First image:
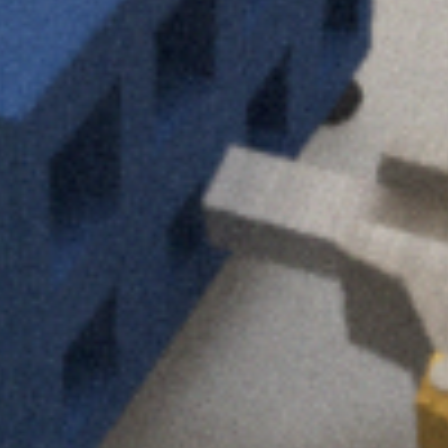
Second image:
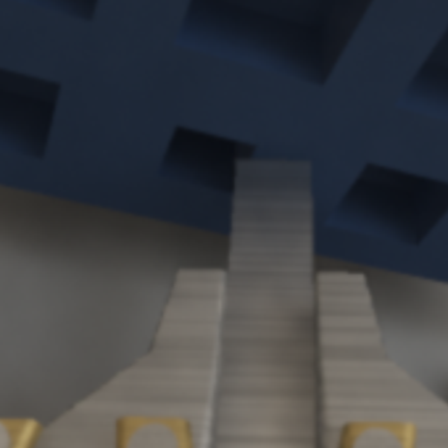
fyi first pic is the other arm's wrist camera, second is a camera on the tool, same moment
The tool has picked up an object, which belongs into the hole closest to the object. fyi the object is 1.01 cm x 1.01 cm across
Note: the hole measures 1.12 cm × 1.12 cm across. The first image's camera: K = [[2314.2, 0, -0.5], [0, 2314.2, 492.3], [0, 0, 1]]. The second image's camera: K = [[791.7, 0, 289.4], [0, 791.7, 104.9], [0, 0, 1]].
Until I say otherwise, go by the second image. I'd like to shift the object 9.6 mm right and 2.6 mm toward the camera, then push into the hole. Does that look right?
No. That move goes the wrong way. Twist the object 19° clockwise, as seen from its tail end. Move the object 9.6 mm left and 2.6 mm toward the camera. Then push it straight in.
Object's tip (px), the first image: [220, 195]
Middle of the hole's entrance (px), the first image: [184, 235]
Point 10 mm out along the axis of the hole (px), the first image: [252, 254]
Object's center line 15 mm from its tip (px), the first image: [322, 223]
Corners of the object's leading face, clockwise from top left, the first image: [230, 145], [238, 187], [210, 245], [202, 204]
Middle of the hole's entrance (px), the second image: [205, 160]
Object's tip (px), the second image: [273, 182]
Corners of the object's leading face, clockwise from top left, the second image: [236, 158], [311, 160], [307, 205], [237, 203]
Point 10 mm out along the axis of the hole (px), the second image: [199, 220]
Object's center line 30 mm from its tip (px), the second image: [267, 390]
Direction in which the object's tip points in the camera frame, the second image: [0.01, -0.72, 0.69]
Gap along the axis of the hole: 1.0 mm
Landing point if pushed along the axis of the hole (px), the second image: [273, 177]
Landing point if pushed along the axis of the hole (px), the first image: [213, 193]
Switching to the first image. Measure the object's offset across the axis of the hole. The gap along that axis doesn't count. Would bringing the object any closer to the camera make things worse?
No
